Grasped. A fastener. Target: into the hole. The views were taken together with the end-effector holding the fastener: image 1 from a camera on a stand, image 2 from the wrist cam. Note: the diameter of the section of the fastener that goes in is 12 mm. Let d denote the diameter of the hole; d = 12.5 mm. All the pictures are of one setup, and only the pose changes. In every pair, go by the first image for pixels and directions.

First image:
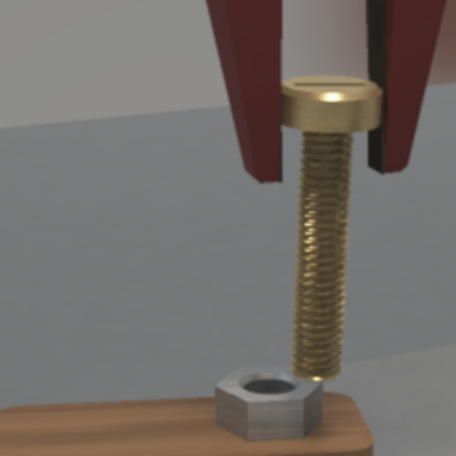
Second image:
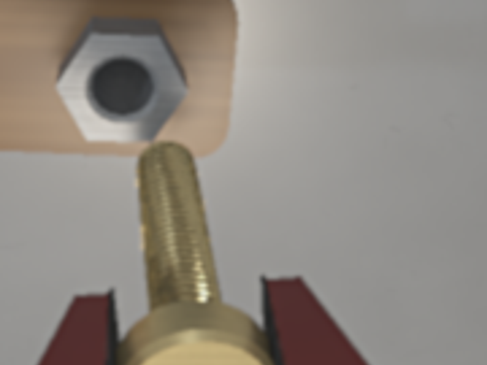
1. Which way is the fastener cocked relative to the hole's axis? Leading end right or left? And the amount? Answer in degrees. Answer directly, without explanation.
1.9° left

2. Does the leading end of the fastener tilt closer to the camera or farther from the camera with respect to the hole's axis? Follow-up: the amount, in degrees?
1.6° farther

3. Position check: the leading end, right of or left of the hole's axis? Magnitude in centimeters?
1.09 cm right

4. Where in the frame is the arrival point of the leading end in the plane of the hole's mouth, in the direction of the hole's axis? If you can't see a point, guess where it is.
(315, 401)

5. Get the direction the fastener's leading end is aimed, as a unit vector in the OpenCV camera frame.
[-0.02, 0.94, 0.35]

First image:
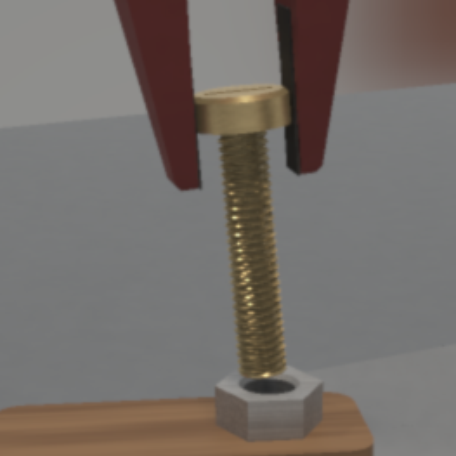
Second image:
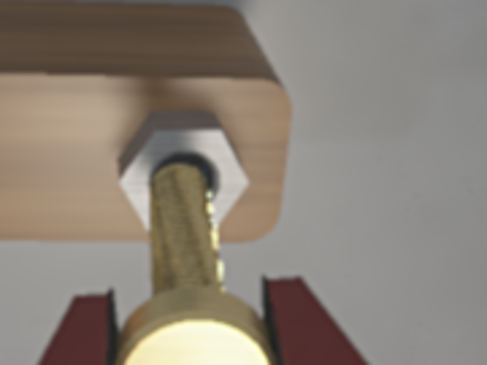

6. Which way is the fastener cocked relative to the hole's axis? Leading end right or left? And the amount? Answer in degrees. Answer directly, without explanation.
4.8° right

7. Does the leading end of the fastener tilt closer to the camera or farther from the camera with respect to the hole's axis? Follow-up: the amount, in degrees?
2.5° closer

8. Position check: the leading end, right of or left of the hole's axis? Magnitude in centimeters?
0.16 cm left

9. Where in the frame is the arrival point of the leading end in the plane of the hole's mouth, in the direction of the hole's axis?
(262, 384)

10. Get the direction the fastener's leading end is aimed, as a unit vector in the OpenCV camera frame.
[0.09, 0.96, 0.28]

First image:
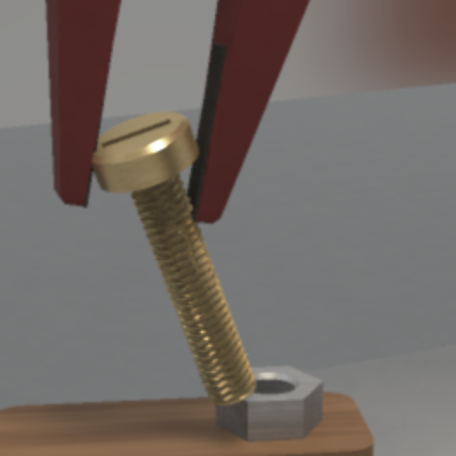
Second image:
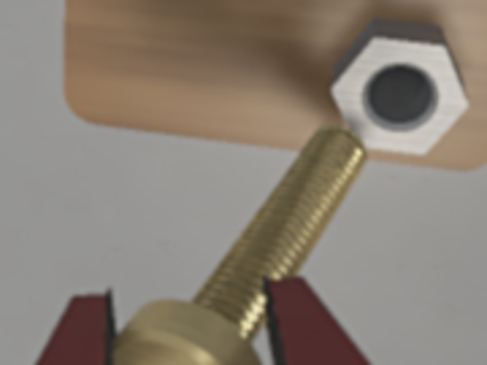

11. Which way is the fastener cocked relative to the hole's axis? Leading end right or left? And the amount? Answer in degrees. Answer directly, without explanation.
17.4° right

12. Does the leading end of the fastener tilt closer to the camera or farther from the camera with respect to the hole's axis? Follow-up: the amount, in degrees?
10.1° farther

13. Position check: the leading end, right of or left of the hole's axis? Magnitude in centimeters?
0.86 cm left

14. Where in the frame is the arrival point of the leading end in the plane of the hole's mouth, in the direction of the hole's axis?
(233, 402)

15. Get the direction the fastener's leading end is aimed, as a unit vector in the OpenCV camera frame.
[0.31, 0.83, 0.46]
